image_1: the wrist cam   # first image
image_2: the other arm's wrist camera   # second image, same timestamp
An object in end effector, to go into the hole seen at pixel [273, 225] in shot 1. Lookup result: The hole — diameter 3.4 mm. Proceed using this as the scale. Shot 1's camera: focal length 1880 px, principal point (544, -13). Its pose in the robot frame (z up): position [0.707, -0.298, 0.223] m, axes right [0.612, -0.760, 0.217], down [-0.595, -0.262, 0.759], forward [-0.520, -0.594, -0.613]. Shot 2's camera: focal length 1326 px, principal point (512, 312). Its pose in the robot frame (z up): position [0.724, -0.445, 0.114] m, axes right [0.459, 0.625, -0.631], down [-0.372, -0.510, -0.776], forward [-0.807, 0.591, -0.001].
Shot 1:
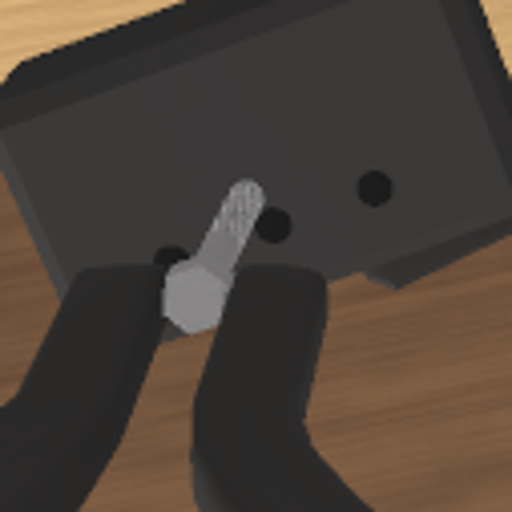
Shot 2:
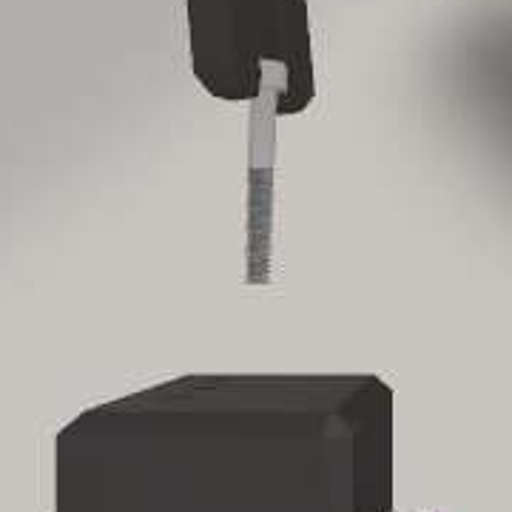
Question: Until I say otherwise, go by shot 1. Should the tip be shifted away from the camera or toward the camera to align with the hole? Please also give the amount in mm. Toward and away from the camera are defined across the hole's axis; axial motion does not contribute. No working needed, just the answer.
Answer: away, 6 mm

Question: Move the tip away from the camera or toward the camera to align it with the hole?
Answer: away
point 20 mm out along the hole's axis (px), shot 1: (248, 310)

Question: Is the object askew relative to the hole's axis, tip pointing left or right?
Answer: right

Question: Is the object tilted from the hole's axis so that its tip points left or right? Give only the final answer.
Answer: right
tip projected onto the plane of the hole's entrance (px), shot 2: (257, 390)
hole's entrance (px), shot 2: (199, 388)
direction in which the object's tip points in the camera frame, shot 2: [-0.03, 1.00, -0.01]
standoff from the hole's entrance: 11 mm
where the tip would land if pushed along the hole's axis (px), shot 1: (261, 156)
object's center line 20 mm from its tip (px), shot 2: (262, 95)
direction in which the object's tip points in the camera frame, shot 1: [0.01, -0.21, 0.98]
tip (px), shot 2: (257, 284)
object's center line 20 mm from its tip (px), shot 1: (203, 283)
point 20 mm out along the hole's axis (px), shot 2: (199, 201)
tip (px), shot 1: (247, 196)
